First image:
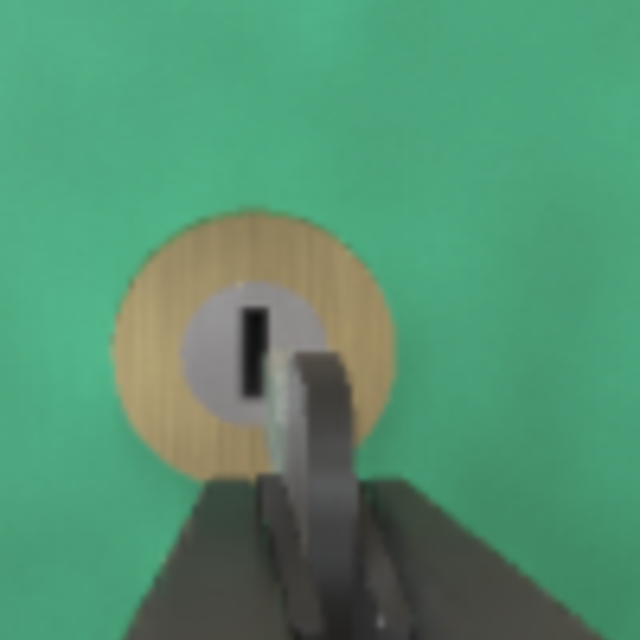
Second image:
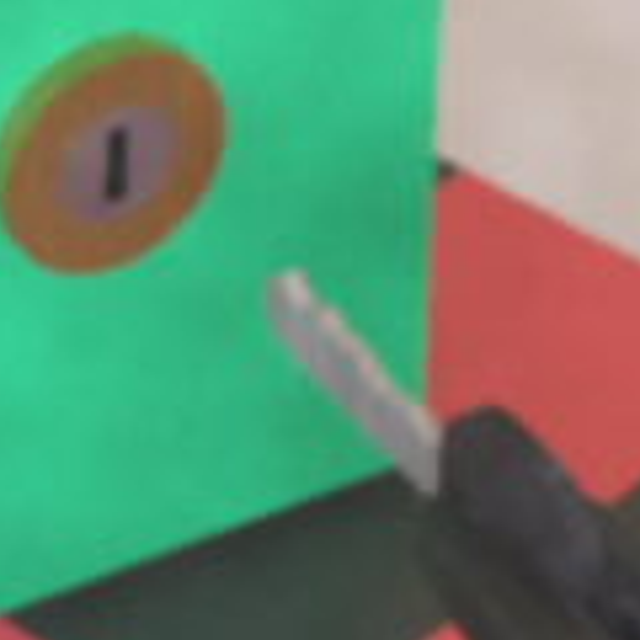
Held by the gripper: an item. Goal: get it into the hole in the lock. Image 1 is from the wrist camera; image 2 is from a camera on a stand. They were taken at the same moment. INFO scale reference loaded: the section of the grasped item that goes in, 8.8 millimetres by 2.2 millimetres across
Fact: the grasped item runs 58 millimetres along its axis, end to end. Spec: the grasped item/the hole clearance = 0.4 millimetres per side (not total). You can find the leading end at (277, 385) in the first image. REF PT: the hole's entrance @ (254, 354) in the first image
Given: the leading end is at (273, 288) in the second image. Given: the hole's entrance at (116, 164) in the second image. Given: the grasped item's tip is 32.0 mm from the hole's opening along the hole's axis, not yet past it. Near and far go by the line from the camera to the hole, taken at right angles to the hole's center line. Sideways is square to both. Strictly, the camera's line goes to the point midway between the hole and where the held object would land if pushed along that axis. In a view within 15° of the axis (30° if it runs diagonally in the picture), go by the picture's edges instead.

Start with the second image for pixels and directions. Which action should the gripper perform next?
Shift the item 0.0024 m to the left and 0.0034 m further from the camera. Then slide it straight in.
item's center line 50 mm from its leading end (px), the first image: (321, 555)
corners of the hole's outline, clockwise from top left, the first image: (241, 307), (269, 308), (267, 401), (239, 401)
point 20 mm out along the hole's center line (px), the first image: (267, 400)
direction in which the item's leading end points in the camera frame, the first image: [0.02, -0.30, 0.95]
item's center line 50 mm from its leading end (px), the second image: (544, 568)
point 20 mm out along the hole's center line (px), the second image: (212, 260)
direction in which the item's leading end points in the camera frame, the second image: [-0.49, -0.43, 0.76]
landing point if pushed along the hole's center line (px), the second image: (116, 132)
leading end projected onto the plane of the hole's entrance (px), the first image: (255, 313)
